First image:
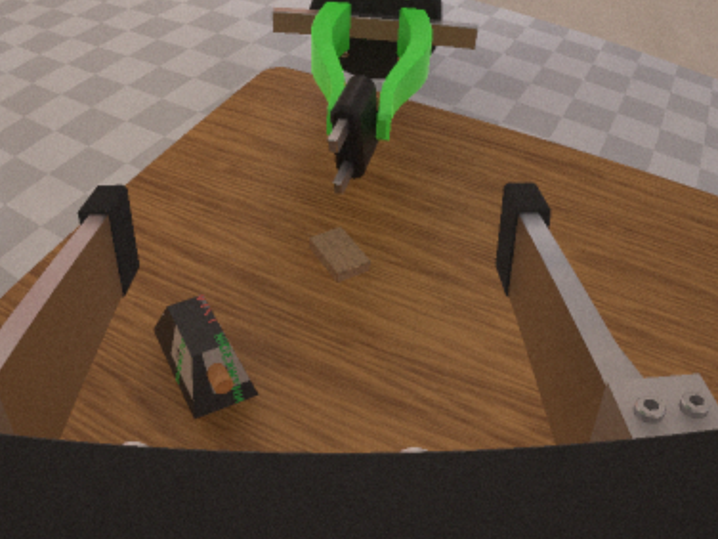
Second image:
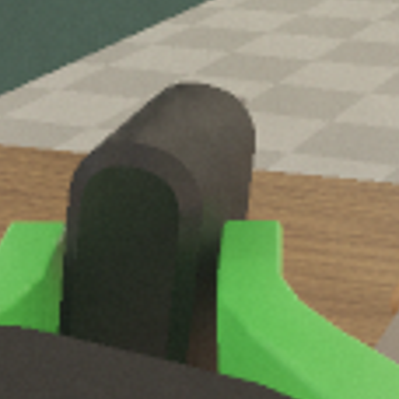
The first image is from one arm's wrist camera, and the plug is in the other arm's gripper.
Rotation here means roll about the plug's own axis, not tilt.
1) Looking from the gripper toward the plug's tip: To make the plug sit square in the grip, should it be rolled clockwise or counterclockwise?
Counterclockwise
